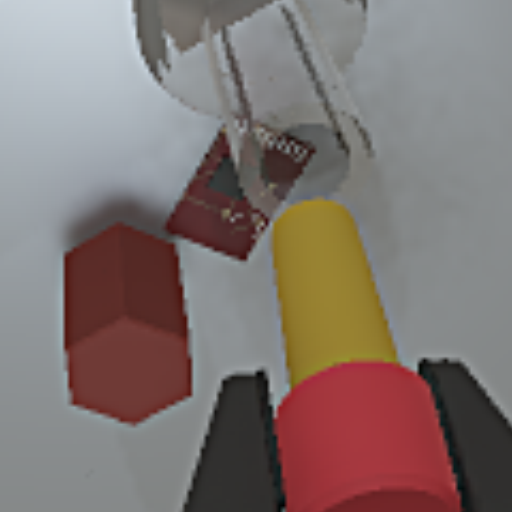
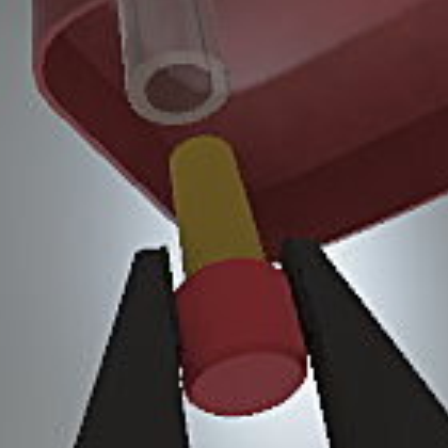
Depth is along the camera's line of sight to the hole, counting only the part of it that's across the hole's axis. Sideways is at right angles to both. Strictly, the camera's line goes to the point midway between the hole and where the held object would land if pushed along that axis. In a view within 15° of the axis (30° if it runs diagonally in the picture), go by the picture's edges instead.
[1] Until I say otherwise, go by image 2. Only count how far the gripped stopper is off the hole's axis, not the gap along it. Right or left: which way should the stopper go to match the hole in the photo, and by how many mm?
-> Left, 2 mm
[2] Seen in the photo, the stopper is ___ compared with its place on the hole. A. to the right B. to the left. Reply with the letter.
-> A
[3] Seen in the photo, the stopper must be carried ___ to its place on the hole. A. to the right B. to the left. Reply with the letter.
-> B
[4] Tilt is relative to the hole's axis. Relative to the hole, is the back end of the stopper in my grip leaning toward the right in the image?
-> Yes
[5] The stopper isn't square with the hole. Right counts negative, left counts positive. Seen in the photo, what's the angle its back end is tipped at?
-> -2°
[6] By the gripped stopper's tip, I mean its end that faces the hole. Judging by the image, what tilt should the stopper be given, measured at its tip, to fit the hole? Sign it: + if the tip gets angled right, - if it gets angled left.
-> 2°
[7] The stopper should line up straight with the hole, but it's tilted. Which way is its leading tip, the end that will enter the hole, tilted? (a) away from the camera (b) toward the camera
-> a
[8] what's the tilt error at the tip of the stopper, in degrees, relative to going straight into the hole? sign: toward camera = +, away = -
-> -7°
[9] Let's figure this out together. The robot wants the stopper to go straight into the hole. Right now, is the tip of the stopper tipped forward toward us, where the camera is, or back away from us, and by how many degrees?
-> Back away from us, 7 degrees.
